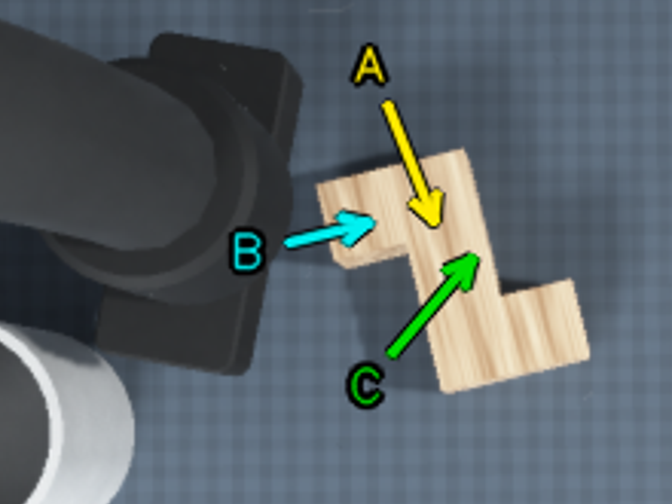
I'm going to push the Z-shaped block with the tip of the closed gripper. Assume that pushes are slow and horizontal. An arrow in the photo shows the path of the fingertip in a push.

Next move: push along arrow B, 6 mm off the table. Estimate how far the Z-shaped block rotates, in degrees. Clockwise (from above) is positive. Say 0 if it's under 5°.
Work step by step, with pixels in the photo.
The push goes from [288, 242] to [368, 223].
In the photo, it goes mostly right.
The center of mass is at [456, 273].
The push's line passes above the center of mass.
Pushing right, above the center of mass, turns it clockwise.
Answer: 16
